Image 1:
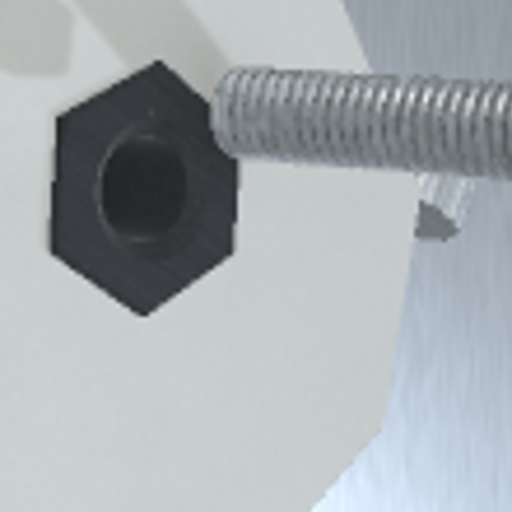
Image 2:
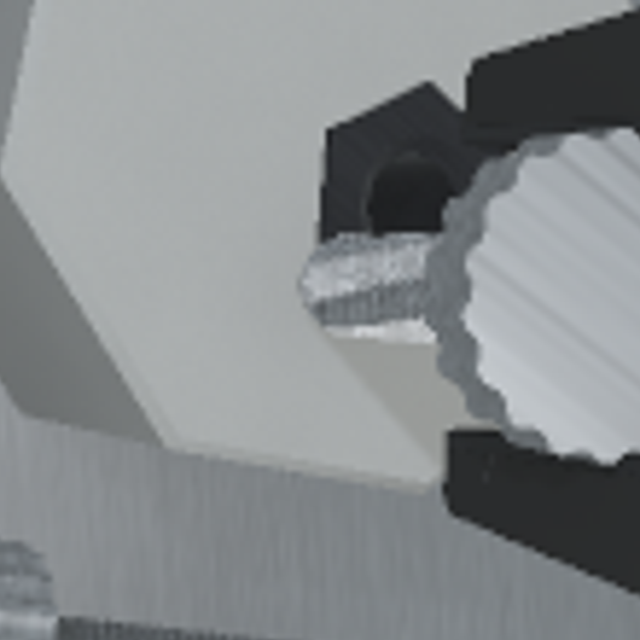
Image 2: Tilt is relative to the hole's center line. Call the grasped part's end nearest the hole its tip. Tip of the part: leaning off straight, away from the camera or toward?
Away
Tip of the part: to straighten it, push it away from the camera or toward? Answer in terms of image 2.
Toward
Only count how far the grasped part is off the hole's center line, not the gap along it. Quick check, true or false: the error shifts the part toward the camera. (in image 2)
True
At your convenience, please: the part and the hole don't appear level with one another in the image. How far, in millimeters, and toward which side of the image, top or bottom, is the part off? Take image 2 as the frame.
Toward the bottom, 7.9 mm
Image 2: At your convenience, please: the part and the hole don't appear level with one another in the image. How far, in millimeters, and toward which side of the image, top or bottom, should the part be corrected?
Toward the top, 7.9 mm
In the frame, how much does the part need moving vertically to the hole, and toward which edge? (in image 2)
7.9 mm, toward the top edge
